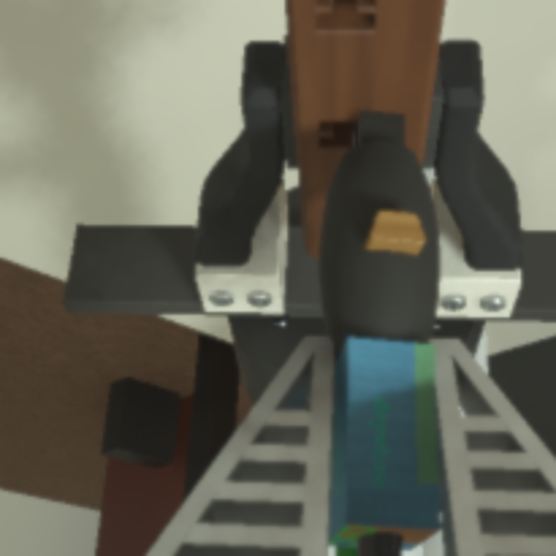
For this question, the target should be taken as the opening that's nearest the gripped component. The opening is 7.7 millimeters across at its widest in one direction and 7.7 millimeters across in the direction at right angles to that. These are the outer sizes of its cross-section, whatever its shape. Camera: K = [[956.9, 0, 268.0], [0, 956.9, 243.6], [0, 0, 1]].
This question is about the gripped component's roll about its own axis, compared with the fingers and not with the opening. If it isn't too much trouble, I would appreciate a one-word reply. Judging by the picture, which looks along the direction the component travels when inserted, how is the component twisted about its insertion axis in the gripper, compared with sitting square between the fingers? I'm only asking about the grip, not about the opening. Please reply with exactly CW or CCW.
CW

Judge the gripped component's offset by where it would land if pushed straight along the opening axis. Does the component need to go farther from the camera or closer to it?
Farther from the camera, by 4 mm.

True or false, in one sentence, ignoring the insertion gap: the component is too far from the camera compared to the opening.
False, it is not too far from the camera.

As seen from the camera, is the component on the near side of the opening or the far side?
near

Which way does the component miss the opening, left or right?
right

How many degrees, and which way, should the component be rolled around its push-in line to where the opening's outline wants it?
10° counterclockwise.

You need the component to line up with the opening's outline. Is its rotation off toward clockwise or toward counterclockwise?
It's off toward clockwise.

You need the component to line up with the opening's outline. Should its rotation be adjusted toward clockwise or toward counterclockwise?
It should be adjusted toward counterclockwise.
